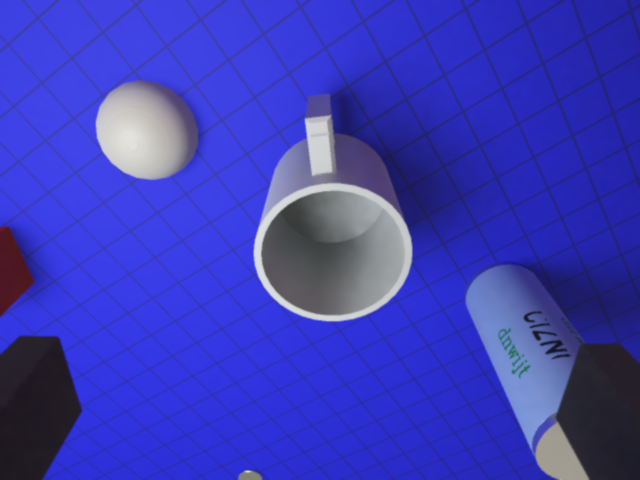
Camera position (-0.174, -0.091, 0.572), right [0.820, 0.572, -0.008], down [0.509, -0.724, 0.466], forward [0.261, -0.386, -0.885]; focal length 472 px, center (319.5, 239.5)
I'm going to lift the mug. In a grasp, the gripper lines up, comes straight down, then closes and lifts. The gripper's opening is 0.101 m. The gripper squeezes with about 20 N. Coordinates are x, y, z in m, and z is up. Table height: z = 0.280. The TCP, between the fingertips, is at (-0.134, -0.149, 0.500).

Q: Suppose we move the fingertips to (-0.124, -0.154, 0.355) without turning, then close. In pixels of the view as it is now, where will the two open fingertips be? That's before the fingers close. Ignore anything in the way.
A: (228, 177) and (436, 180)

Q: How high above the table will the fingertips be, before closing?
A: 0.075 m

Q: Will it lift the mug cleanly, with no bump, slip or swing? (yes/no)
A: no
